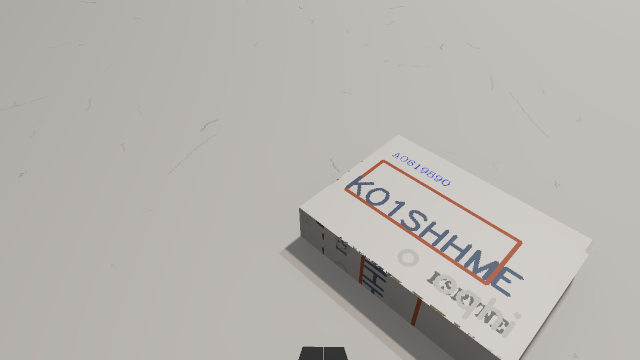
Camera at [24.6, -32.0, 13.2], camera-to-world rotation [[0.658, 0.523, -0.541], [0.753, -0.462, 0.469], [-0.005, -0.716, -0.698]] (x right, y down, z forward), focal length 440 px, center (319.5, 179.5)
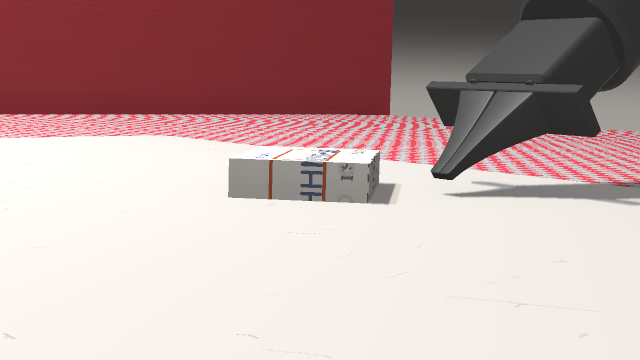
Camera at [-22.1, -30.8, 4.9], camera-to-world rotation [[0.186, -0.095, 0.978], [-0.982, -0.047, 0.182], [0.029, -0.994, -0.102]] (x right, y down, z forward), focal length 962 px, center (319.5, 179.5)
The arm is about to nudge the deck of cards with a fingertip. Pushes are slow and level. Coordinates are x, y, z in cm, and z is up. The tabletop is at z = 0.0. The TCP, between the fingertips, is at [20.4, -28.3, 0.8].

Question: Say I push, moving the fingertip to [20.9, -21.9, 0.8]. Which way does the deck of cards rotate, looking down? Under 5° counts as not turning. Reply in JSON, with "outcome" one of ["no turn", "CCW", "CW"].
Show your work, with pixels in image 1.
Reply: The push goes from [323, 352] to [470, 243].
In image 1, it goes mostly right.
The center of mass is at [437, 238].
The push's line passes below the center of mass.
Pushing right, below the center of mass, turns it counterclockwise.
Answer: {"outcome": "CCW"}

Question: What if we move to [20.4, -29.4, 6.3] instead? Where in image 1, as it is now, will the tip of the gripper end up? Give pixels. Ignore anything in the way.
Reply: [278, 260]

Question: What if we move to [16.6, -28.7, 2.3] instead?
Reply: [232, 247]
